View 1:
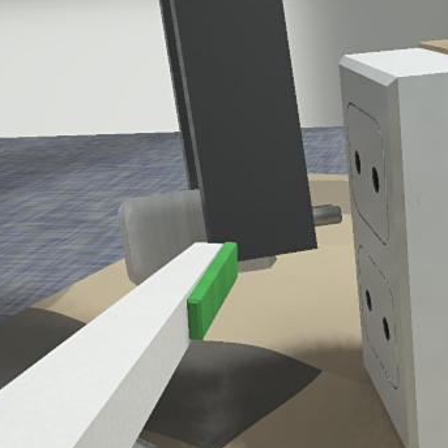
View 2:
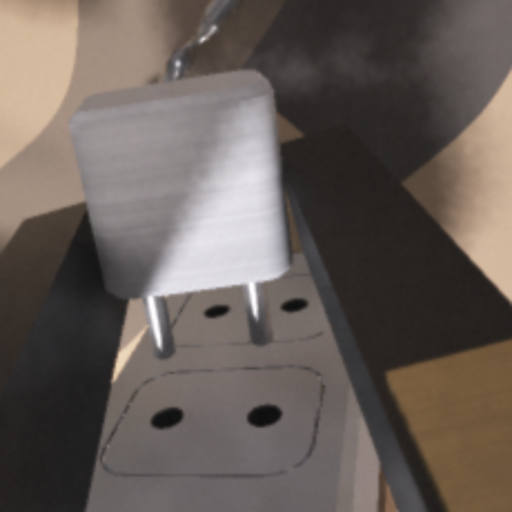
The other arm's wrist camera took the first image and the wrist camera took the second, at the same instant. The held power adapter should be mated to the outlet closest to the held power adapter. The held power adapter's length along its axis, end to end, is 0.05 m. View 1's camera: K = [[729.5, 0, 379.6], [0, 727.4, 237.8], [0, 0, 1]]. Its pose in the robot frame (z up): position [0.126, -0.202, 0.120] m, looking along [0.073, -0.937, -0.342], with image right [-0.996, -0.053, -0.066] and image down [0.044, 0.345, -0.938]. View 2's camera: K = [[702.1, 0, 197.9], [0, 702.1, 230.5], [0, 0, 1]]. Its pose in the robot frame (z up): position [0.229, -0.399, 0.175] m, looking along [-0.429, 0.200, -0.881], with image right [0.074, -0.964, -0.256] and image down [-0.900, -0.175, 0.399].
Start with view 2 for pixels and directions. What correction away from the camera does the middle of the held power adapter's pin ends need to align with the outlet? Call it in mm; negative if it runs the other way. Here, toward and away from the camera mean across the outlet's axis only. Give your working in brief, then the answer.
View 2: tip at [213, 348], outlet at [214, 416]
View 1: tip at [337, 212], outlet at [366, 170]
Let g be the gap along the axis, d the offset away from view 2's camera, and s the offset to the right in view 2
s ≈ 3.1 mm
In view 2 it looks 12.4 mm out along the axis: 0.82 g + 0.57 d - 0.01 s = 12.4
In view 1 it looks 9.7 mm across the axis (down is positive): 0.99 d + 0.12 s = 9.7
Solving: g = 8.6 mm, d = 9.4 mm
Final answer: -9.4
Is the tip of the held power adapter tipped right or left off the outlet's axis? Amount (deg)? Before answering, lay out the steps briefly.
Tip at [213, 348]
50 mm back along its center line: [169, 92]
If it were straight, that would be at [149, 96]
The difference has a component of 21.1 px right
At about 5.92 px/mm, that's 21.1 / 5.92 = 3.6 mm
Its tail end leans asin(3.6 / 50) = 4° that way, so its tip points left
Final answer: 4° left
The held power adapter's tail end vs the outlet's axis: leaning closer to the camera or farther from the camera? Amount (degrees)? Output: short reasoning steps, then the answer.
If it were straight, the held power adapter would be seen about 60° from end-on
It's seen about 60° from end-on
Its tail end leans 60 - 60 = 0°
Final answer: 0°
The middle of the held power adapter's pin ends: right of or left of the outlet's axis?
Right
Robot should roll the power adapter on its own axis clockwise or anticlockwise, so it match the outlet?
clockwise
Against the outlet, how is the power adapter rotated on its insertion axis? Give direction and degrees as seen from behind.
Anticlockwise 15°
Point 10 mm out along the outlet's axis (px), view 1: [327, 175]
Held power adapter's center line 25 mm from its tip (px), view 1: [238, 226]
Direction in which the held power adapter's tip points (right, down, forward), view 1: [0.98, -0.14, 0.15]
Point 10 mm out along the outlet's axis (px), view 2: [202, 371]
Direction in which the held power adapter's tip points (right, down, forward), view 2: [0.15, 0.92, 0.35]
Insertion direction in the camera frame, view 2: [0.23, 0.91, 0.35]
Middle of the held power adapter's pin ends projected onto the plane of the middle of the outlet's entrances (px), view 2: [223, 385]
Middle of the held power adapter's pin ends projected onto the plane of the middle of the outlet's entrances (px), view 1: [369, 208]
